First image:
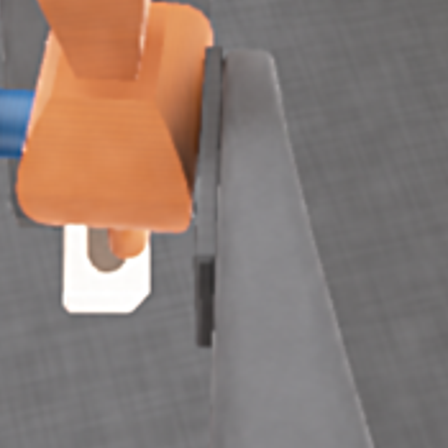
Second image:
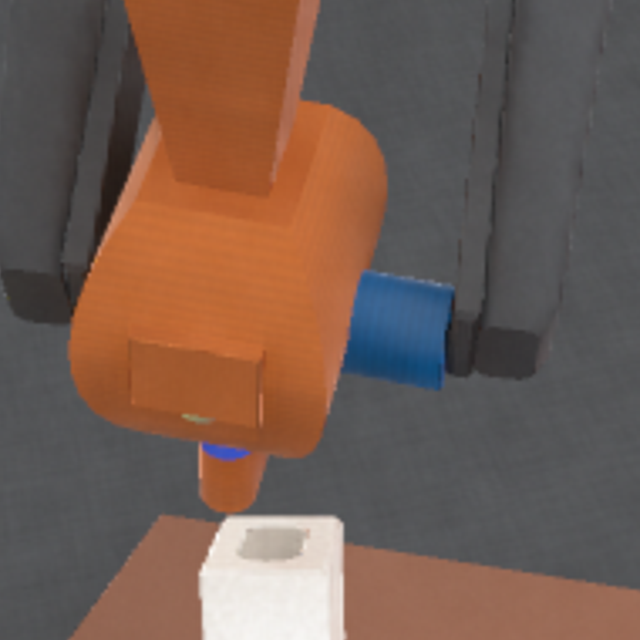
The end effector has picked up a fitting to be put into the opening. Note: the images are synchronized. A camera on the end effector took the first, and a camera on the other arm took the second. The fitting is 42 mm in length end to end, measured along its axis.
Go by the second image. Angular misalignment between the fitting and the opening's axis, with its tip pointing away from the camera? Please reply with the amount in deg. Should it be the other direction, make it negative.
31
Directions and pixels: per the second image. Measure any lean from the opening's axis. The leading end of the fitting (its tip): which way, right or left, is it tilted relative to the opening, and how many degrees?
Left, 2°
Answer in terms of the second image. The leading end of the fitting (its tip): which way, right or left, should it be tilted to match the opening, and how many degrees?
Right, 2°
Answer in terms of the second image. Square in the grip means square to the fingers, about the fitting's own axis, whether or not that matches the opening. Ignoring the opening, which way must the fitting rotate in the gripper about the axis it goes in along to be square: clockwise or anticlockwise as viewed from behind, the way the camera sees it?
anticlockwise
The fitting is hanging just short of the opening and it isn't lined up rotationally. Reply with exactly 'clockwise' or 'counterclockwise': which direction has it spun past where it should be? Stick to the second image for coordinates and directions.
clockwise
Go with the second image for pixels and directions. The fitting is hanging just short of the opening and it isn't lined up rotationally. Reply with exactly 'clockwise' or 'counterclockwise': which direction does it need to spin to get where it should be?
counterclockwise
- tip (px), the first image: [131, 226]
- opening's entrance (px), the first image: [107, 230]
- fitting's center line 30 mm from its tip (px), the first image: [109, 21]
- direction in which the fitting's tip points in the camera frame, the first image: [0.03, 0.68, 0.73]
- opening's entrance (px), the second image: [273, 541]
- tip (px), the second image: [236, 470]
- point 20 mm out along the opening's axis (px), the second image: [260, 249]
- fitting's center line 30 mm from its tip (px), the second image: [235, 100]
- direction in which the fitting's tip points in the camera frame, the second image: [-0.10, 0.60, 0.80]
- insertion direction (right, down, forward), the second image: [0.00, 0.93, 0.38]
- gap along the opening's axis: 5 mm
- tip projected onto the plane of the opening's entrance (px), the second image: [239, 541]
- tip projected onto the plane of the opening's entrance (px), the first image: [129, 230]
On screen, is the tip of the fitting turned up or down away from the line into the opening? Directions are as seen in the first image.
down
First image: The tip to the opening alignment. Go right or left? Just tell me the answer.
left
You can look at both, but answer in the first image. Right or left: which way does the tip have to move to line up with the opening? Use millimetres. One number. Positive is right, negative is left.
-2
